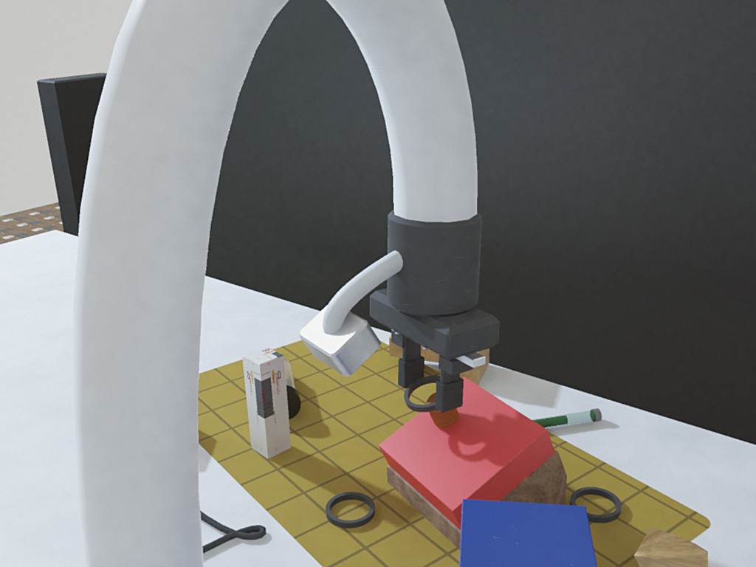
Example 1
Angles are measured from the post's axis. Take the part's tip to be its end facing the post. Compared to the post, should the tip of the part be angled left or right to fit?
Right.

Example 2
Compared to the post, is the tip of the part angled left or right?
Left.

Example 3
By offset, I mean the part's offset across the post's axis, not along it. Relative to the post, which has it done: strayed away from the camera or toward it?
away

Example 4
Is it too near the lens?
No

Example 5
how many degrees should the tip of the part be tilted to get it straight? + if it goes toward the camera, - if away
-3°

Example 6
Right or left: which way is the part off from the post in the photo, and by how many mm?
Left, 5 mm

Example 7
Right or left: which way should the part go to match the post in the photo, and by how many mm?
Right, 5 mm

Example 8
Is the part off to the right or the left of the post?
It's off to the left.
